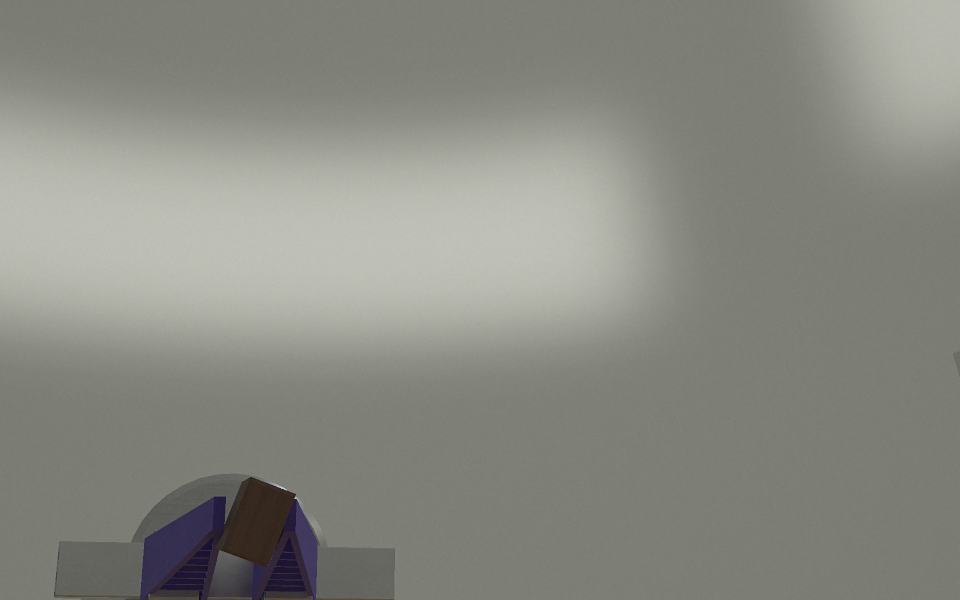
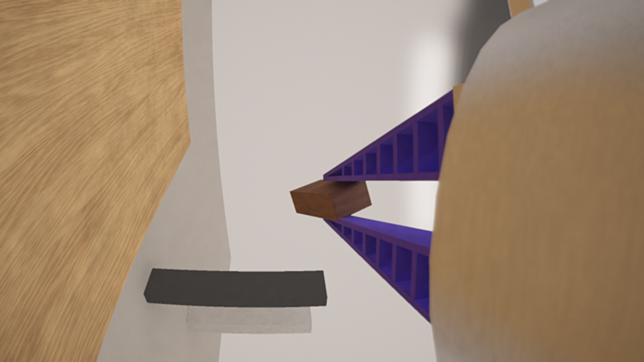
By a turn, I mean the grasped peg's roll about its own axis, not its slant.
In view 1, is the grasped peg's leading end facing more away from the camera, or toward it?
toward

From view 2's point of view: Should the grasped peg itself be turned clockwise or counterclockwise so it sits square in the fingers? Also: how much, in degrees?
clockwise, 19 deg

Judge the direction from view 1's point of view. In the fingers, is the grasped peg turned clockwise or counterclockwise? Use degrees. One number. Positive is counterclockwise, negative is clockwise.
-19
